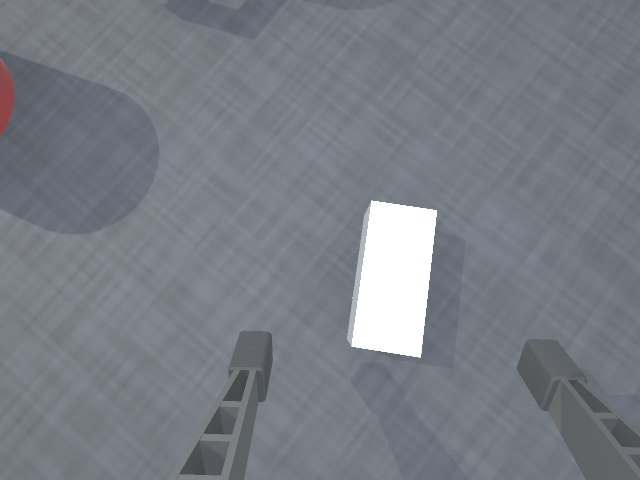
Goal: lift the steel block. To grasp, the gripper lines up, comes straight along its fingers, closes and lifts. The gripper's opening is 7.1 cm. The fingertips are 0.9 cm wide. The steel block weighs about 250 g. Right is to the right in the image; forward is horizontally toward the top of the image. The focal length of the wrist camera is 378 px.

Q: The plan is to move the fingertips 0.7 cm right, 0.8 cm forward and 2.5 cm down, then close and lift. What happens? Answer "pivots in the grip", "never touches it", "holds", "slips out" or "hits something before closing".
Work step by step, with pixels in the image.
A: Open fingertips: [300, 313] and [499, 319]
Their height above the table: 2.4 cm
Way in: clear.
The fingers overlap it by 0.5 cm from their tips.
Width at the pads: 2.4 cm
Once gripped, the pads press on it head-on.
Weight: about 250 g
Center of mass: [389, 278]
The pads can hold that.
Answer: holds
